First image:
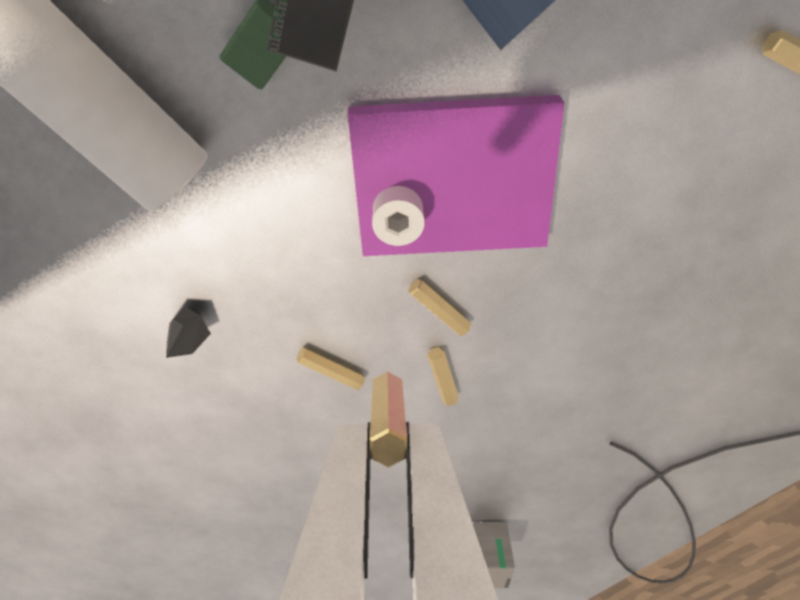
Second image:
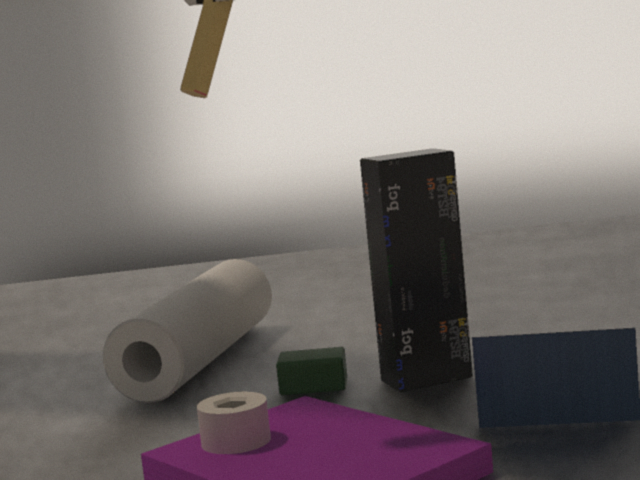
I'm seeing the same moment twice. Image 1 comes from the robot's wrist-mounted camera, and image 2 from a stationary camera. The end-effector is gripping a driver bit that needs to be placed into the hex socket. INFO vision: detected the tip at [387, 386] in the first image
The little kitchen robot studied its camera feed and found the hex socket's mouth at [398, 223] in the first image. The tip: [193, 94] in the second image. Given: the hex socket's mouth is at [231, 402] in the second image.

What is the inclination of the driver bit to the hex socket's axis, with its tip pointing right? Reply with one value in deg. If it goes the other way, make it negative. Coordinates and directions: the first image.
-0.8
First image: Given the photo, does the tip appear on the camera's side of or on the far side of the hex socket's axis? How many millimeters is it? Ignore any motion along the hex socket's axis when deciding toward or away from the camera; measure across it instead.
2.1 mm to the camera's side
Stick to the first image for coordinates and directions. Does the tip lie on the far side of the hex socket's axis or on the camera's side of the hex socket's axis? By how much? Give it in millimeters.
2.1 mm to the camera's side
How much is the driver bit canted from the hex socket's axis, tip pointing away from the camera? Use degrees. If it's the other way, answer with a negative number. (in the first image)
25.1
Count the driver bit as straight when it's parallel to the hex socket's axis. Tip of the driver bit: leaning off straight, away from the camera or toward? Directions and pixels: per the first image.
Away
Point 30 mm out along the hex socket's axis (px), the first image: [399, 266]
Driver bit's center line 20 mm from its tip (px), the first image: [388, 416]
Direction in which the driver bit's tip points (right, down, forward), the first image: [-0.03, -0.22, 0.97]
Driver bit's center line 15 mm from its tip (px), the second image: [206, 44]
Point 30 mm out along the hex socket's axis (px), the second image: [219, 303]
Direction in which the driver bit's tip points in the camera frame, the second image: [-0.25, 0.96, -0.09]
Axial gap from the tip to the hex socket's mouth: 90.7 mm
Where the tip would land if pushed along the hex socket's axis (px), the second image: [229, 397]
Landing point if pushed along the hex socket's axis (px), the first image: [387, 219]
